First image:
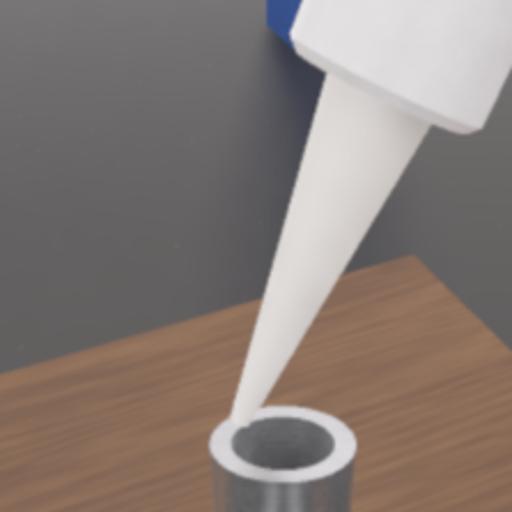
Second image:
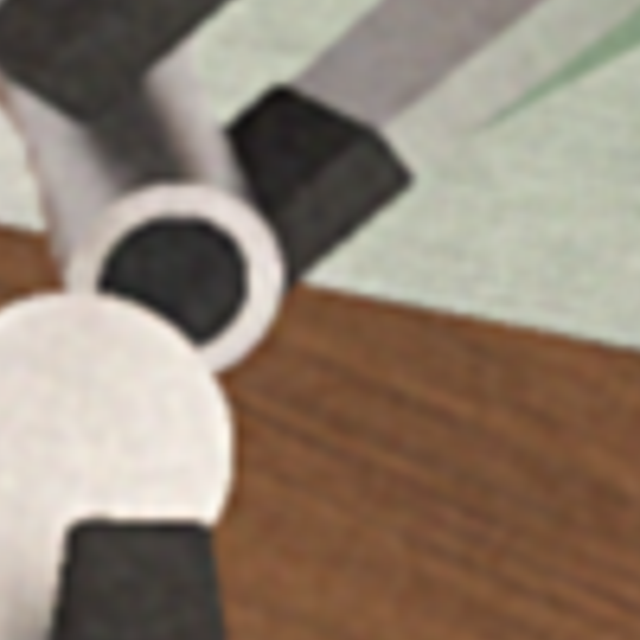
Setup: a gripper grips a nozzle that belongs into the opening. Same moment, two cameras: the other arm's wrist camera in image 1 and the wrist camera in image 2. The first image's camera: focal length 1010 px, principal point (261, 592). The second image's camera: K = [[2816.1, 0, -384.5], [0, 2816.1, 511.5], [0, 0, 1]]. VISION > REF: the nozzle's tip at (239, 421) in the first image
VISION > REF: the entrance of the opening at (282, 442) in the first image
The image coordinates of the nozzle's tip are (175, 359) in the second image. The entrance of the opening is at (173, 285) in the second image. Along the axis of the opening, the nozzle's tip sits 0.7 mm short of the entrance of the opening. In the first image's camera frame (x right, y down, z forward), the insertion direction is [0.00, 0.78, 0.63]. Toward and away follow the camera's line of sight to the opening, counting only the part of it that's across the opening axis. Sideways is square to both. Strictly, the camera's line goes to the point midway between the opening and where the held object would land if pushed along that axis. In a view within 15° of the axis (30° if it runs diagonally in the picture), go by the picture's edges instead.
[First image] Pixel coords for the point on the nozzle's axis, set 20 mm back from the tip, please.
(315, 246)

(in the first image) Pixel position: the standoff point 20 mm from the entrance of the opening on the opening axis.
(285, 256)

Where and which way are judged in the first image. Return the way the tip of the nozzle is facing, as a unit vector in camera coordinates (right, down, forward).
[-0.38, 0.77, 0.51]

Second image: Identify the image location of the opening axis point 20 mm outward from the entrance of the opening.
(214, 399)

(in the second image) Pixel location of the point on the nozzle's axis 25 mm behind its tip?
(109, 417)

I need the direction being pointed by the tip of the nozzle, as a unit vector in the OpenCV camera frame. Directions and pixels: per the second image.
[0.35, -0.20, 0.91]

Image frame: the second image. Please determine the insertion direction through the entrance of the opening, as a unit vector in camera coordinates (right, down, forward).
[0.04, -0.45, 0.89]

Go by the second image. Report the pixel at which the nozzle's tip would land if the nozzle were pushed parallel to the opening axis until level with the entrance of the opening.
(174, 355)

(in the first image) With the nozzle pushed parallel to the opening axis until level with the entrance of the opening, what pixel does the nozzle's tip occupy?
(239, 427)

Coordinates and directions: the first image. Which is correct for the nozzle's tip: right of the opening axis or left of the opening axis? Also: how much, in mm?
Left, 5 mm

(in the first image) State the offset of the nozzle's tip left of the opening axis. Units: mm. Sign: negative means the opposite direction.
5

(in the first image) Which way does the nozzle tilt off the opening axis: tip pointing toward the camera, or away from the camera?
Toward

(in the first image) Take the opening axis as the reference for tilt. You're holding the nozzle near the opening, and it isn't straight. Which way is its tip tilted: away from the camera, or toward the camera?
toward

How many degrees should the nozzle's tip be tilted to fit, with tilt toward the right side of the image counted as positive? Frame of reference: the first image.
22.6°

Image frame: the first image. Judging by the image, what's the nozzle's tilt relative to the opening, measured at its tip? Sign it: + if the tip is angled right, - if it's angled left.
-22.6°

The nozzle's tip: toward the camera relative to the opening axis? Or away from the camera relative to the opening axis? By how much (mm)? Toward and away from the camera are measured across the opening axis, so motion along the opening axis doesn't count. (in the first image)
Away, 3 mm

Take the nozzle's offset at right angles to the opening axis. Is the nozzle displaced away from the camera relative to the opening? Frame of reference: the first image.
Yes

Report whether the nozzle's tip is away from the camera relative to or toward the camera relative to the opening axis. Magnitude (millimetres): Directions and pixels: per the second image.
Away, 5 mm

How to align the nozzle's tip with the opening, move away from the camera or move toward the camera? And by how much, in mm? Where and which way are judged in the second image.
Toward, 5 mm
